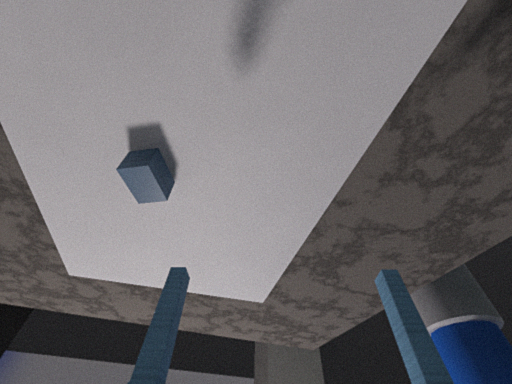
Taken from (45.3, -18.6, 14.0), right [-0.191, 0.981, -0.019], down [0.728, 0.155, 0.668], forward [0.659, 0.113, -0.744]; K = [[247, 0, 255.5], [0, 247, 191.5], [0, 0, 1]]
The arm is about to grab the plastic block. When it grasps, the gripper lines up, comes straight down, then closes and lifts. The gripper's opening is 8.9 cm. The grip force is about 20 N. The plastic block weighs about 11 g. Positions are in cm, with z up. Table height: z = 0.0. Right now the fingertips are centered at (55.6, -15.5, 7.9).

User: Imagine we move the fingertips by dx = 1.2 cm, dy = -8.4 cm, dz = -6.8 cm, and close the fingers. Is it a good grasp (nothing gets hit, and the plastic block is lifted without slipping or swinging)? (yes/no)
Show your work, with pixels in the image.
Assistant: Open fingertips: (85, 175) and (216, 175)
Their height above the table: 1.0 cm
Way in: clear.
The fingers overlap it by 1.0 cm from their tips.
Width at the pads: 2.1 cm
Once gripped, the pads press on it about 5° from head-on.
Weight: about 11 g
Center of mass: (148, 176), 0.1 cm horizontally from the middle of where it's gripped
The pads can hold that.
Answer: yes
